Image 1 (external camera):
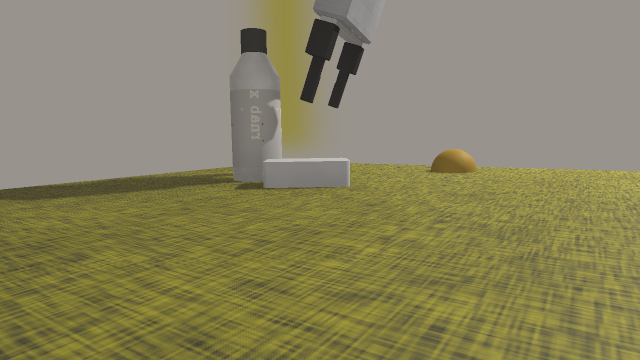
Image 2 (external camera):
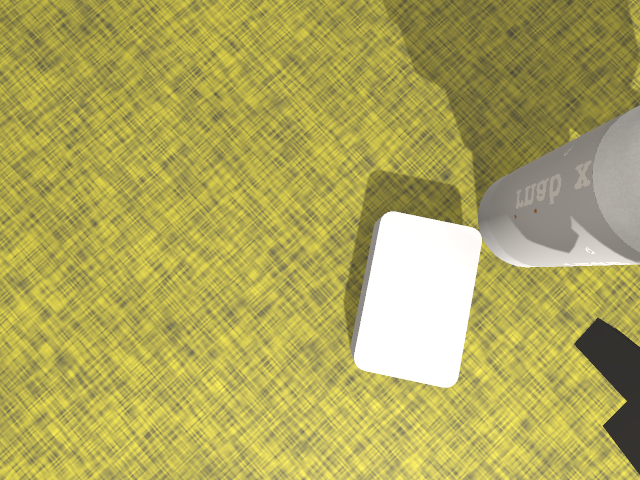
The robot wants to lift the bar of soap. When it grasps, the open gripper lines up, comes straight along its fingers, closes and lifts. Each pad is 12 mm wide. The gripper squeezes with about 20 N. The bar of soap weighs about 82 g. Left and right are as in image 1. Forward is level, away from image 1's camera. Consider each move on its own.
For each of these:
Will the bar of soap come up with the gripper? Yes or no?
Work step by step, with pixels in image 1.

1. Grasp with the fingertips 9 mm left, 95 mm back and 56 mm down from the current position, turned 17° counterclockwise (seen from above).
Open fingertips: [309, 157] and [314, 152]
Their height above the table: 29 mm
Way in: clear.
Between the pads: nothing. They close 3 mm short of it.
Answer: No

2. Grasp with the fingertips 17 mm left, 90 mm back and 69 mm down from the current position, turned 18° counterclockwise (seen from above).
Open fingertips: [302, 172] and [308, 165]
Their height above the table: 15 mm
Way in: clear.
The fingers overlap it by 12 mm from their tips.
Width at the pads: 53 mm
Once gripped, the pads press on it head-on.
Weight: about 82 g
Center of mass: [306, 171]
The pads can hold that.
Answer: Yes
